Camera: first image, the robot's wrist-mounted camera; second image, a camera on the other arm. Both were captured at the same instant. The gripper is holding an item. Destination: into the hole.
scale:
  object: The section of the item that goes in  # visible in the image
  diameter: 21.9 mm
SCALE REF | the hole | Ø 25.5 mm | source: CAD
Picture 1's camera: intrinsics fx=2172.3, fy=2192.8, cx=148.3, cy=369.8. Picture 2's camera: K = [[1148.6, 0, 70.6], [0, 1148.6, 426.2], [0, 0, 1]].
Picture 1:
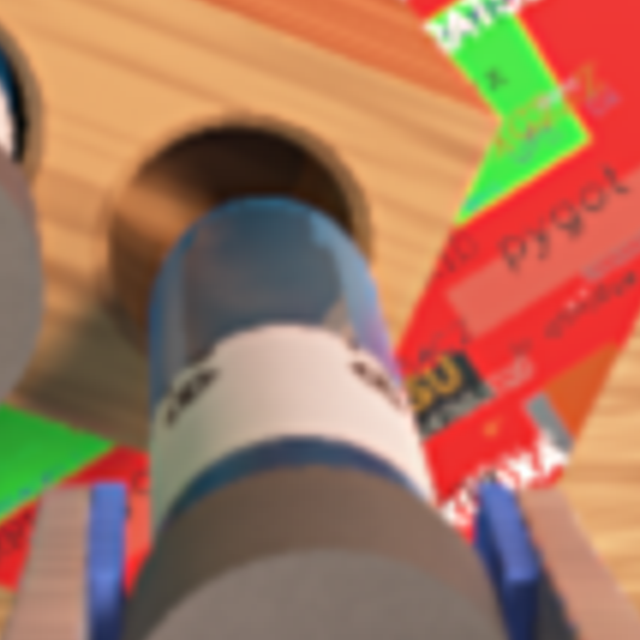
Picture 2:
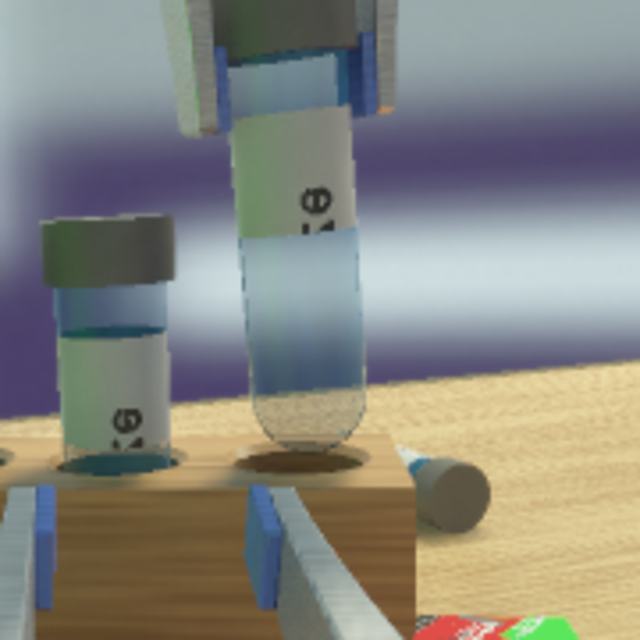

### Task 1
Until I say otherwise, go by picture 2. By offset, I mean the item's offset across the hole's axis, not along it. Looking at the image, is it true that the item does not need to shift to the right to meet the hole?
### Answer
Yes

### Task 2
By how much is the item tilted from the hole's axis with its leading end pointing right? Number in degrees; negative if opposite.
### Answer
+3.5

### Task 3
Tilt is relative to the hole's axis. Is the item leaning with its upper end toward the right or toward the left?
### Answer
Its upper end is leaning toward the left.

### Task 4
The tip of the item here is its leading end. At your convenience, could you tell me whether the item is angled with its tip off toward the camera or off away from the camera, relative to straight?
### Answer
Away

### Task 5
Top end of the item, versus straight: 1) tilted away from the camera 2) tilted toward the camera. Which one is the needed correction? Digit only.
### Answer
1
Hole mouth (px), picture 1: (233, 251)
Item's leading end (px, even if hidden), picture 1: (258, 275)
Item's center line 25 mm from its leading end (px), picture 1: (271, 369)
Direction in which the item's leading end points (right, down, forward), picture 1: [0.00, -0.38, 0.93]
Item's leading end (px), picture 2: (312, 450)
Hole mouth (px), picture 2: (296, 456)
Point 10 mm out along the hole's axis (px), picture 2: (296, 407)
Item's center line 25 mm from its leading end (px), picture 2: (303, 324)
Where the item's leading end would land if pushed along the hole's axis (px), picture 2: (312, 457)
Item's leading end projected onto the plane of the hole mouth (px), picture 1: (257, 270)

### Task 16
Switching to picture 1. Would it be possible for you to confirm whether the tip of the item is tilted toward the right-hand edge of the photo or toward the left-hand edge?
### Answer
It is tilted toward the right-hand edge.
